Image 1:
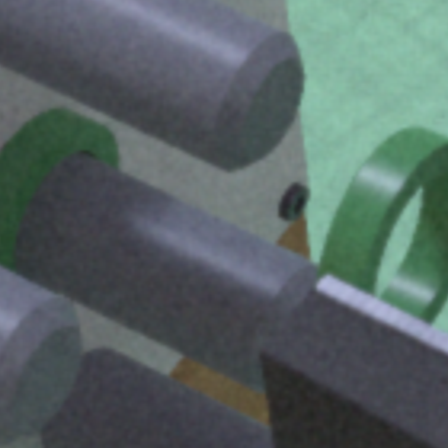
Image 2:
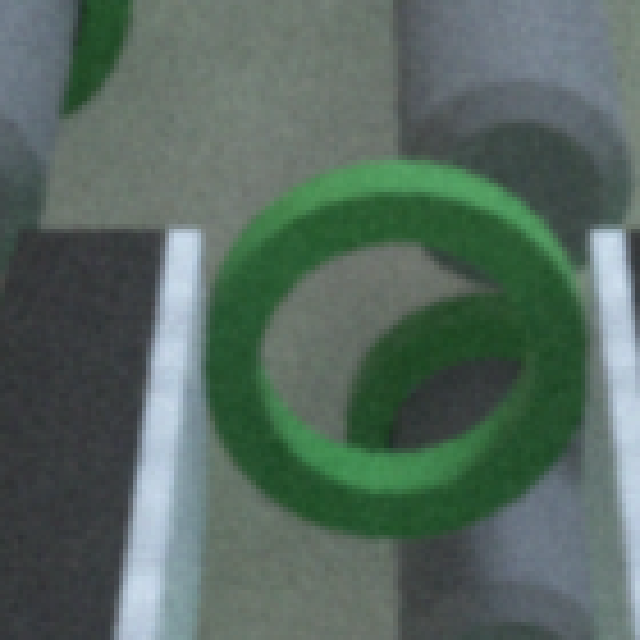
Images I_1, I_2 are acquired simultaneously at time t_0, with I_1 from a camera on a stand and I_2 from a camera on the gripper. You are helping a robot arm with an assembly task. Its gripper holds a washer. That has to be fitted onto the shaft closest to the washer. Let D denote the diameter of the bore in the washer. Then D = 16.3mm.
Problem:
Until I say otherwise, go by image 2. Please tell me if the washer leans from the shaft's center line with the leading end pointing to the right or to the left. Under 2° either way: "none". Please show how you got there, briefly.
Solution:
Leading end at [394, 334]
10 mm back along its center line: [399, 410]
If it were straight, that would be at [396, 418]
The difference has a component of 4.2 px to the right
At about 17.39 px/mm, that's 4.2 / 17.39 = 0.2 mm
Its tail end leans asin(0.2 / 10) = 1° that way, so its leading end points to the left
Answer: none
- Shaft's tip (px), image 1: [273, 109]
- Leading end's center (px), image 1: [377, 235]
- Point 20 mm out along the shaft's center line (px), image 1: [441, 186]
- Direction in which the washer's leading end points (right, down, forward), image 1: [-0.87, -0.32, 0.38]
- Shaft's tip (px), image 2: [517, 199]
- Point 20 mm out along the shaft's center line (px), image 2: [531, 350]
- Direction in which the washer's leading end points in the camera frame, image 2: [-0.03, -0.45, 0.89]
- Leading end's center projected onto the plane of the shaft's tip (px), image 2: [391, 201]
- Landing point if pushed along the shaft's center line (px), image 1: [227, 165]
